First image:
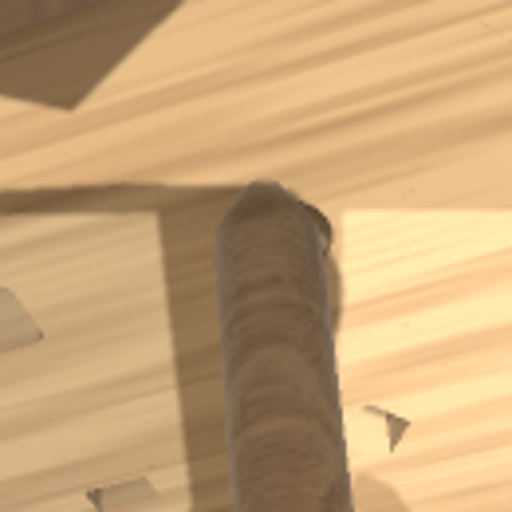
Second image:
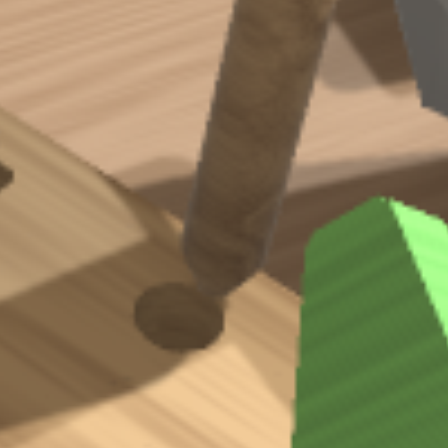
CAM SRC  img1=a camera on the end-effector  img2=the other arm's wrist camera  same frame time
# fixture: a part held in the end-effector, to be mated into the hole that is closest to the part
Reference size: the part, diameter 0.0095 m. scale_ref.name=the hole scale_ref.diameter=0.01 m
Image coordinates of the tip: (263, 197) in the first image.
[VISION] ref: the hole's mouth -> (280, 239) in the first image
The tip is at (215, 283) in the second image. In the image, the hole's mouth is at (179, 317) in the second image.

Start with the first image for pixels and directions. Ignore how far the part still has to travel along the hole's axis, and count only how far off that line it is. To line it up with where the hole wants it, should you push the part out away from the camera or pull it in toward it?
Push out

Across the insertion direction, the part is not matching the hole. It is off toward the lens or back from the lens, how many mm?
Toward the lens, 6.0 mm.

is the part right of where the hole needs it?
no

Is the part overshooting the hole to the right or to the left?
left

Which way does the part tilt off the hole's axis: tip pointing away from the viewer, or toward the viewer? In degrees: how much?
2.2 degrees away
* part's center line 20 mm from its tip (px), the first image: (279, 368)
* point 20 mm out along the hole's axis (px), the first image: (298, 409)
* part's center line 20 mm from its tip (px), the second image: (247, 153)
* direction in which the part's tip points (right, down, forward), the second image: [-0.08, 0.73, 0.68]
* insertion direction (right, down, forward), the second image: [-0.05, 0.71, 0.70]
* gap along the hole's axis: 0.7 mm
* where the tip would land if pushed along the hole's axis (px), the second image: (214, 288)
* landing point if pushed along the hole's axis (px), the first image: (263, 191)
